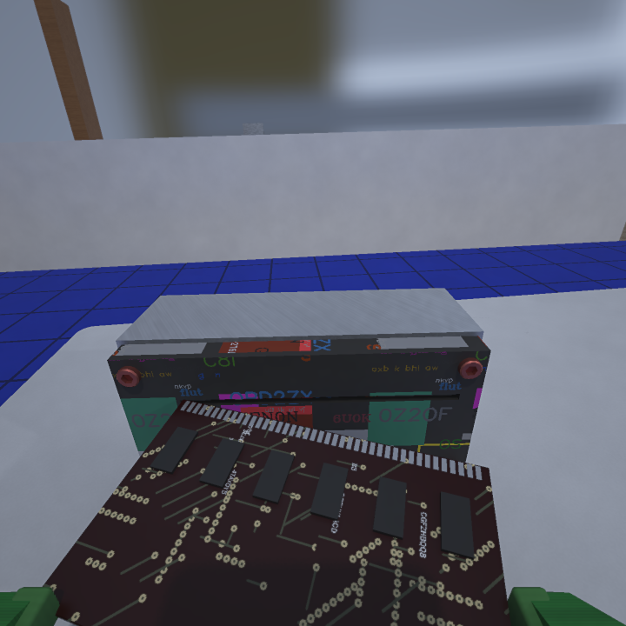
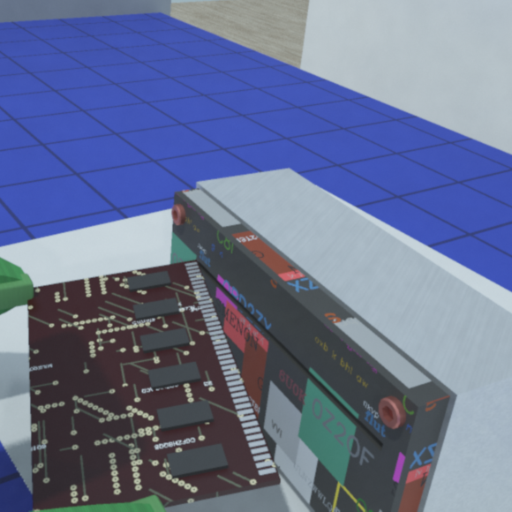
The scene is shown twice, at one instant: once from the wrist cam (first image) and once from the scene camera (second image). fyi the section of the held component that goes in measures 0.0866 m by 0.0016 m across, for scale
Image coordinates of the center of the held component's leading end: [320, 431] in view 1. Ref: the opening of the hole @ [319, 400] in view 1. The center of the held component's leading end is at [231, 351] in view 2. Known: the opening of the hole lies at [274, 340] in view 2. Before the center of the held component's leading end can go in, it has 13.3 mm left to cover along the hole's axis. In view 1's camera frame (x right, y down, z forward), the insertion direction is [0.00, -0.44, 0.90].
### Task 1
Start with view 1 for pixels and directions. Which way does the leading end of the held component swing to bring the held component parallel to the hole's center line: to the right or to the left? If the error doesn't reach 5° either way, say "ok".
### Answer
left
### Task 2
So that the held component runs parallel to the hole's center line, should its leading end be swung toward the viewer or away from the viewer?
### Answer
away
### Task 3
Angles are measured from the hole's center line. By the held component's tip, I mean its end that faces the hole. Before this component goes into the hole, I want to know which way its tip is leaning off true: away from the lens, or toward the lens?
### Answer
Toward the lens
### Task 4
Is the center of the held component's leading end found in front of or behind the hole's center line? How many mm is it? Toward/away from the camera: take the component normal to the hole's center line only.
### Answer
0.1 mm in front
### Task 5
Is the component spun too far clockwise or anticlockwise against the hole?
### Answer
clockwise
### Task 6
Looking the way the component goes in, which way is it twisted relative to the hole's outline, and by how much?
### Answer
Clockwise, 2°
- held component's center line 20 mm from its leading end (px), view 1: [298, 501]
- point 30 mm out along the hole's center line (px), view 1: [321, 484]
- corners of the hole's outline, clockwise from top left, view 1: [184, 400], [455, 393], [454, 399], [185, 406]
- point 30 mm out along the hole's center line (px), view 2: [173, 366]
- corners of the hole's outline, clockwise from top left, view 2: [200, 262], [378, 439], [377, 447], [199, 269]
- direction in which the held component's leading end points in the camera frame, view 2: [0.98, -0.16, 0.11]
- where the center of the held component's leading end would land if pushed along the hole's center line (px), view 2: [274, 339]
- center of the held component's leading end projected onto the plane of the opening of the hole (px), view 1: [319, 399]
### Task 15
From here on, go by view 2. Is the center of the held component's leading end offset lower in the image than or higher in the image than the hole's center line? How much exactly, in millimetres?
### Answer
0.1 mm higher
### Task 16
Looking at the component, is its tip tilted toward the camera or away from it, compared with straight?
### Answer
toward
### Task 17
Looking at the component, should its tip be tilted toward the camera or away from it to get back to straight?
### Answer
away
